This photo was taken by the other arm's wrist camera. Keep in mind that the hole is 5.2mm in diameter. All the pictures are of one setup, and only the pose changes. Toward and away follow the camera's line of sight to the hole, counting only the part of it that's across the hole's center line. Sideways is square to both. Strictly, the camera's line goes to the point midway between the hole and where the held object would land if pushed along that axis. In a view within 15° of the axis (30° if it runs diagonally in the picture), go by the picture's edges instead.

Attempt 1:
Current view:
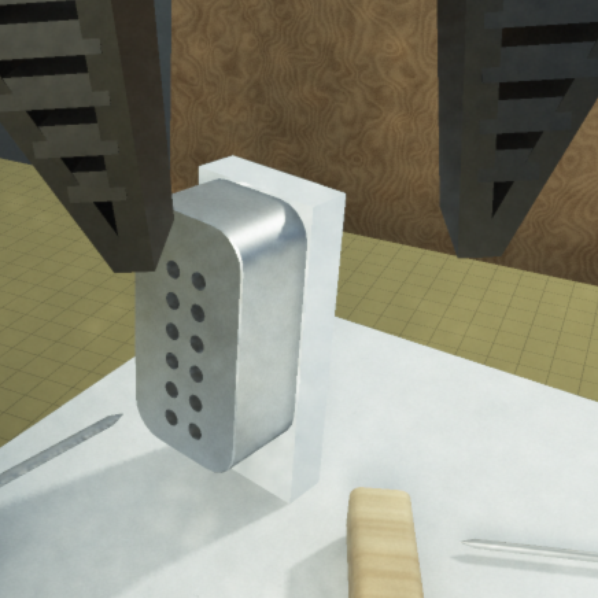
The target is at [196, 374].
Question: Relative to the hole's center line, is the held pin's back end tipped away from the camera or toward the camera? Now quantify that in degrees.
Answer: 0.0 degrees
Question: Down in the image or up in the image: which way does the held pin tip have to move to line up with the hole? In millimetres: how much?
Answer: 0 mm
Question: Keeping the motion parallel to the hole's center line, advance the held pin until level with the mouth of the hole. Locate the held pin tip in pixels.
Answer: [196, 374]

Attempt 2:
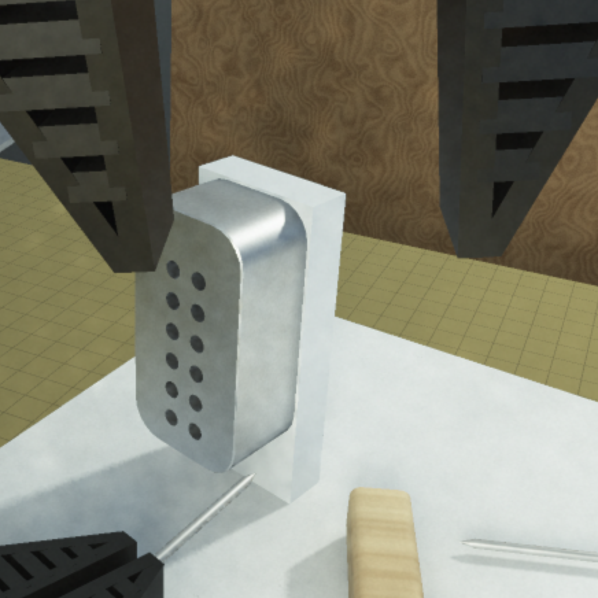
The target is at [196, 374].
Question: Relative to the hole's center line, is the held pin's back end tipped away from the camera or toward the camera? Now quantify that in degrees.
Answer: Toward, 3.2 degrees
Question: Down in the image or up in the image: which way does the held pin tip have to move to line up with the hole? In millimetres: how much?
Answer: Up, 30 mm
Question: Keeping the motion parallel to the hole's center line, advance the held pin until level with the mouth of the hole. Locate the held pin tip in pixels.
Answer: [275, 458]

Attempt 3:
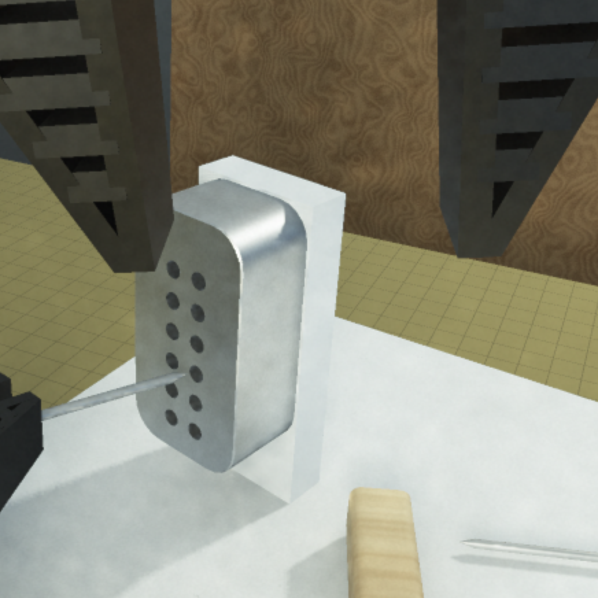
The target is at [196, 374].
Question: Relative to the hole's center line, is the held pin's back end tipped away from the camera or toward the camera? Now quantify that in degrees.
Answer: Away, 18.0 degrees
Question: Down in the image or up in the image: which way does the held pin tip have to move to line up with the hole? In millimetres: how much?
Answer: Down, 1 mm
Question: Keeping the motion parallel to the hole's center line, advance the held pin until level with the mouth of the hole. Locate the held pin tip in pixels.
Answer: [193, 369]

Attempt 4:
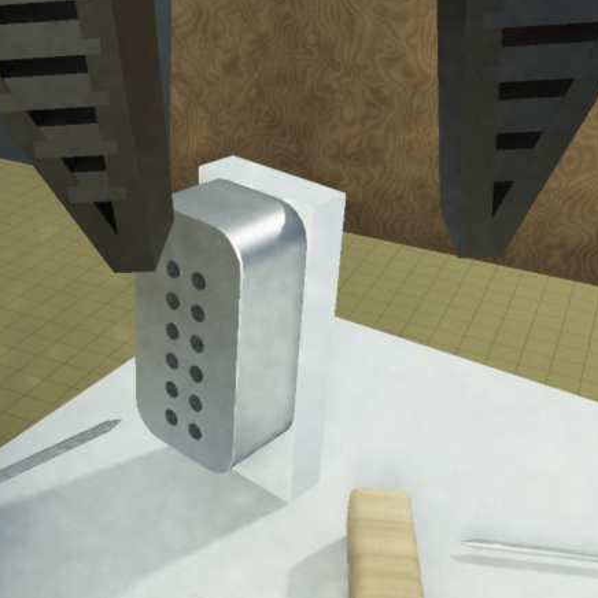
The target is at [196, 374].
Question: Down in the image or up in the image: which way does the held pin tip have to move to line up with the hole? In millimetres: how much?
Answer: Up, 1 mm
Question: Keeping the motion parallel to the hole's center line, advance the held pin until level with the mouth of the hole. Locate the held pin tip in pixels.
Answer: [196, 378]

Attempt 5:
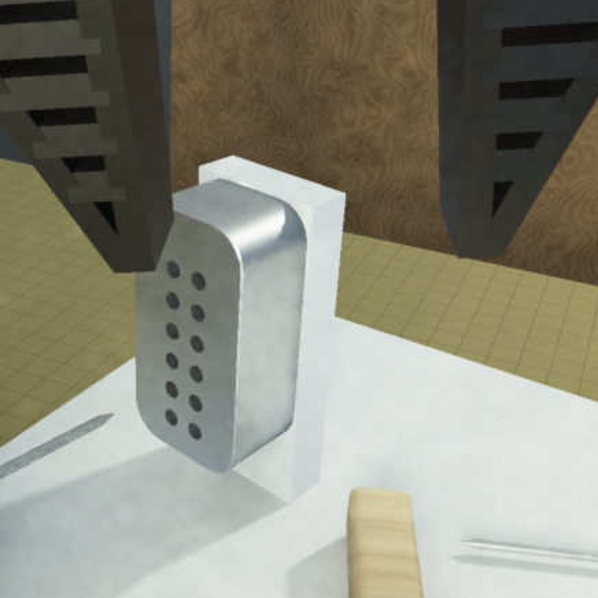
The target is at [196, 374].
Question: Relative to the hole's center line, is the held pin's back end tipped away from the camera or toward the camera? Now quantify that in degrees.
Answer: Toward, 0.5 degrees
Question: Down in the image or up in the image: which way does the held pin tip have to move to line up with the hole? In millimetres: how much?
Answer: Down, 1 mm
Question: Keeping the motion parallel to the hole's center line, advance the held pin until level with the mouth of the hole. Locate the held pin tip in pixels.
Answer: [196, 369]

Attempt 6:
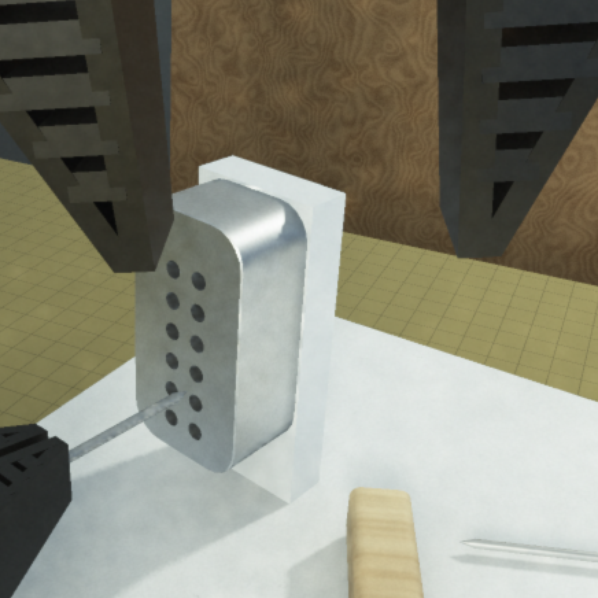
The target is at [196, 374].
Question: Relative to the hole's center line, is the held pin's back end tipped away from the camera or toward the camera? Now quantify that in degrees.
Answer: Toward, 0.2 degrees
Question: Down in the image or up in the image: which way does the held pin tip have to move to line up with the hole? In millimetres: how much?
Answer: Up, 3 mm
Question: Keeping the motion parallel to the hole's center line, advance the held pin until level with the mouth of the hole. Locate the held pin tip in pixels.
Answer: [206, 380]

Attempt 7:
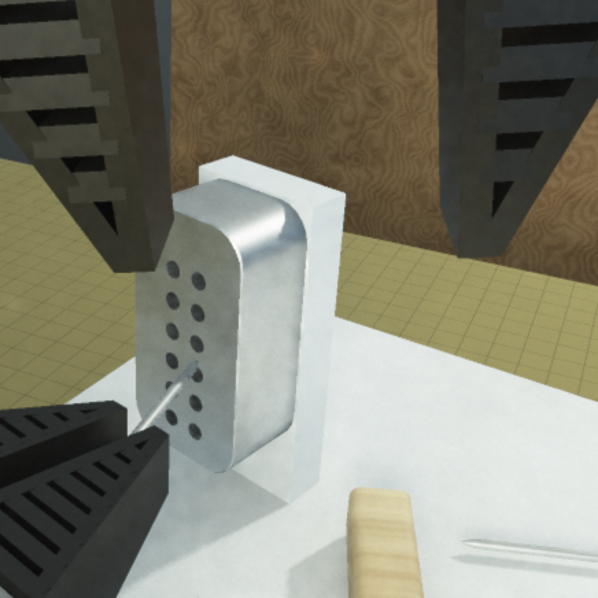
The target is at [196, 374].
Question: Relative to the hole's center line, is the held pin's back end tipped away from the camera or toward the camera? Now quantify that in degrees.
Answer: Toward, 21.7 degrees
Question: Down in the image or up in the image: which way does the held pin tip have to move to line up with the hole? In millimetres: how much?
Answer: Down, 3 mm
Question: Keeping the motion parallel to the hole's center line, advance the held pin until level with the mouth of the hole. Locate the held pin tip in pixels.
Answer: [209, 354]

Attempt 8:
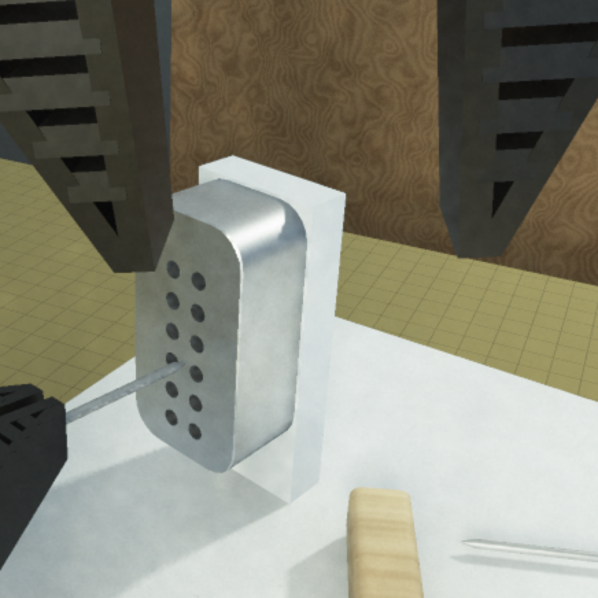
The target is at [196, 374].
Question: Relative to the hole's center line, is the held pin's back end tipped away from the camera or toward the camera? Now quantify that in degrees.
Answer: Away, 0.9 degrees
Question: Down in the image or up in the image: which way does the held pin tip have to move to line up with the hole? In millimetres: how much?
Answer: Down, 4 mm
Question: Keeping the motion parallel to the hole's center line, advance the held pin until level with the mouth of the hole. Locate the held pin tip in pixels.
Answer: [196, 356]
